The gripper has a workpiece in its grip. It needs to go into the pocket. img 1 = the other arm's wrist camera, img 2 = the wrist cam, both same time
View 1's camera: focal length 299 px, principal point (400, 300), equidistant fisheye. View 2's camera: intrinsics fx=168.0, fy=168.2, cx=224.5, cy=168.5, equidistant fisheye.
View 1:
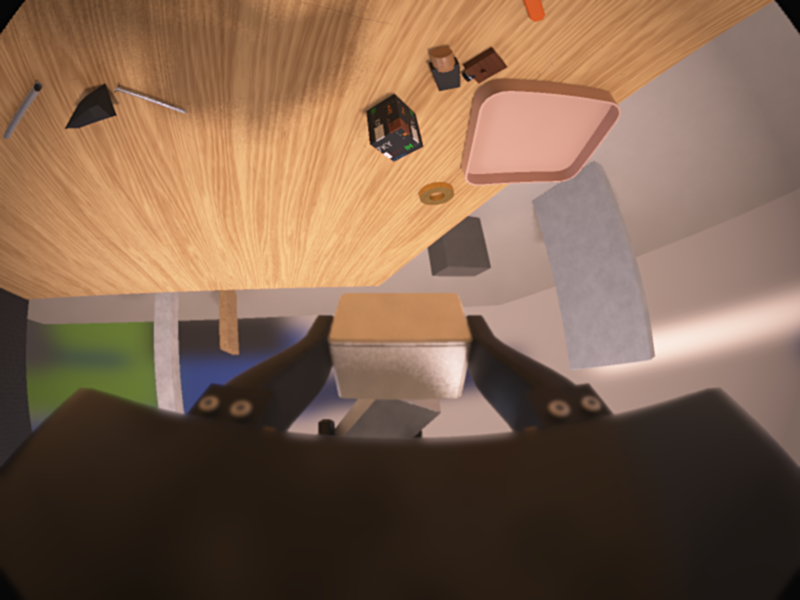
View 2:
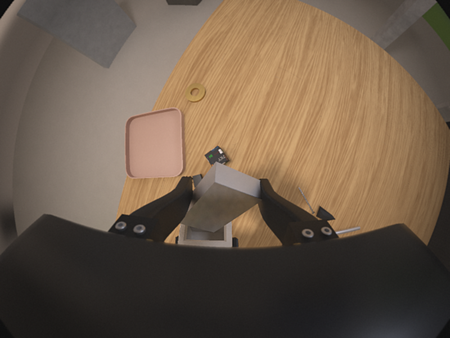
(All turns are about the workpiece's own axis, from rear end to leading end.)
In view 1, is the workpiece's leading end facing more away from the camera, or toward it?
toward
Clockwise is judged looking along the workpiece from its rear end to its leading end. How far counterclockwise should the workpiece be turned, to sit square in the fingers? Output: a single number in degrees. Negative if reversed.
0
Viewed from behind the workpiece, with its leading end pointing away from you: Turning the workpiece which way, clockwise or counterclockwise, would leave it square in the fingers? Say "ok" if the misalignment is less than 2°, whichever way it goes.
ok
